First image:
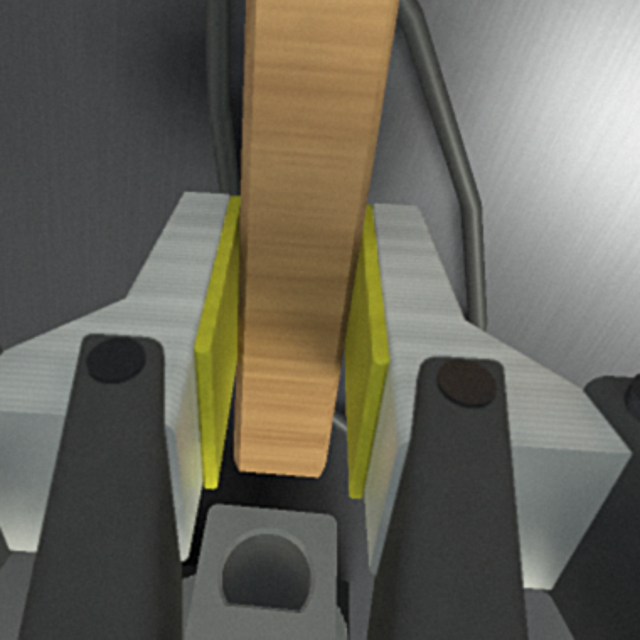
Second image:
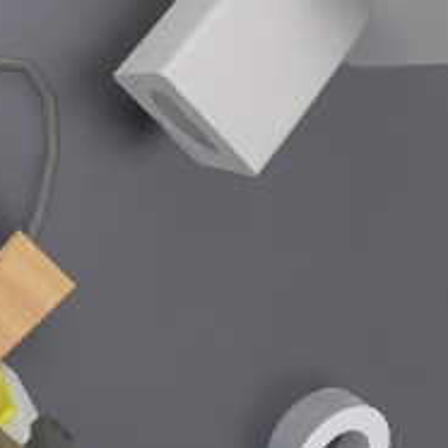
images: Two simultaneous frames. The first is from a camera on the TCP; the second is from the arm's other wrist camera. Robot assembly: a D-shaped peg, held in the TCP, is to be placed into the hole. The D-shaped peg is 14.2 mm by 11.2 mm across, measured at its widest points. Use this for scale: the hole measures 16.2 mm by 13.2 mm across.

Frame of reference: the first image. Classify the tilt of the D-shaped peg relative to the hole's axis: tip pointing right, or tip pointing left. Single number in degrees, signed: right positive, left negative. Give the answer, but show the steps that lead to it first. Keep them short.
Tip at x=280, y=450
50 mm back along its center line: x=307, y=156
If it were straight, that would be at x=295, y=163
The difference has a component of 11.5 px right
At about 9.32 px/mm, that's 11.5 / 9.32 = 1.2 mm
Its back end leans asin(1.2 / 50) = 1° that way, so its tip points left
Answer: -1

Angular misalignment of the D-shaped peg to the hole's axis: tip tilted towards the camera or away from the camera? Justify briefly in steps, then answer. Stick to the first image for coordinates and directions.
Tip at x=280, y=450
50 mm back along its center line: x=307, y=156
If it were straight, that would be at x=295, y=163
The difference has a component of 8.2 px away from the camera
At about 4.47 px/mm, that's 8.2 / 4.47 = 1.8 mm
Its back end leans asin(1.8 / 50) = 2° that way, so its tip points towards the camera
Answer: Towards

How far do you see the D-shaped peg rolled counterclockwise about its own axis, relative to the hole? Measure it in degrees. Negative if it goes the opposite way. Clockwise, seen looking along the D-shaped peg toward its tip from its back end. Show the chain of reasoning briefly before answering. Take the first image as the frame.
Across its tip, its midline runs from x=234, y=446 to x=326, y=454
Matched to the hole, that would run from x=234, y=446 to x=326, y=455
So it's rolled about 1° counterclockwise
Answer: 1

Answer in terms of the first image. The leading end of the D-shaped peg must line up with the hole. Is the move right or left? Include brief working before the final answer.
Tip at x=280, y=450, hole at x=266, y=575
Gap along the axis ≈ 33.3 mm
Pushed straight in, it lands at x=274, y=560
Its miss has a component of 7.2 px right
Scale that way ≈ 5.46 px/mm
Offset = 7.2 / 5.46 = 1.3 mm
Answer: Left

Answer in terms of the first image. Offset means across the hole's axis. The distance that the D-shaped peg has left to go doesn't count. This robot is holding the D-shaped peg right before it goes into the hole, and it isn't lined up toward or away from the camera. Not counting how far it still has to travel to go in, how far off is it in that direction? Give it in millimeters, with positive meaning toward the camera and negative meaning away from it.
-2.6 mm

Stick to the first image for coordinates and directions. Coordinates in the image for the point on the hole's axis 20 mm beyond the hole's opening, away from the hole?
x=269, y=514

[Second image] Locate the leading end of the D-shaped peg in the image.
x=47, y=258

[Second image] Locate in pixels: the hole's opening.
x=181, y=123

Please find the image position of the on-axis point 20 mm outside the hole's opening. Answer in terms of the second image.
x=107, y=208

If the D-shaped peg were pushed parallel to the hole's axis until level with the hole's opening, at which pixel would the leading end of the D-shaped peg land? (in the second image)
x=171, y=117
